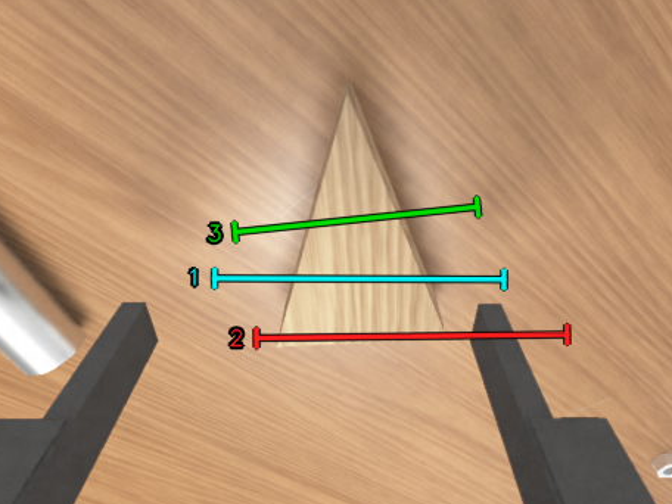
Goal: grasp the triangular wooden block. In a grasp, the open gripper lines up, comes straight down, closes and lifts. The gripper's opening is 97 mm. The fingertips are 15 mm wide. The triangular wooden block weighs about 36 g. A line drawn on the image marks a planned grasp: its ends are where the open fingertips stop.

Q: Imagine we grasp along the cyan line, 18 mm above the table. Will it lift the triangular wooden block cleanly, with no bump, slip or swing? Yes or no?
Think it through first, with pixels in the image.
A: Open fingertips: (214, 278) and (504, 279)
Way in: clear.
The fingers overlap it by 5 mm from their tips.
Width at the pads: 48 mm
Once gripped, the pads press on it about 20° from head-on.
Weight: about 36 g
Center of mass: (357, 259), 4 mm horizontally from the middle of where it's gripped
The pads can hold that.
Answer: Yes
